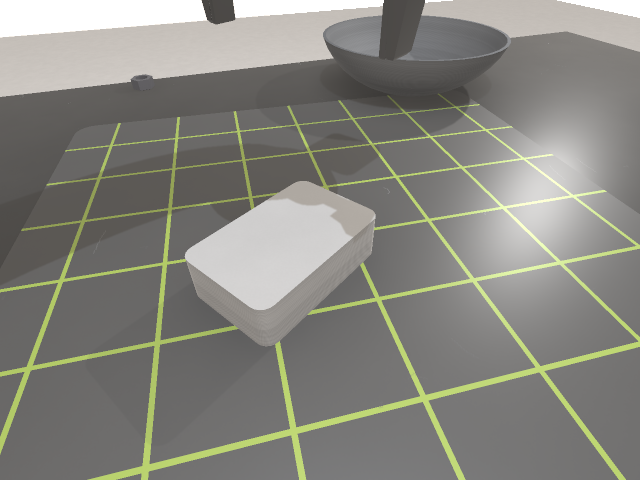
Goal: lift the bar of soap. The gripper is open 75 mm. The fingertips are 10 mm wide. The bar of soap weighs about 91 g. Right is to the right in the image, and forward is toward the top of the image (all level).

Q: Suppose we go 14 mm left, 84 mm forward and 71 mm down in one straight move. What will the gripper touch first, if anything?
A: Nothing
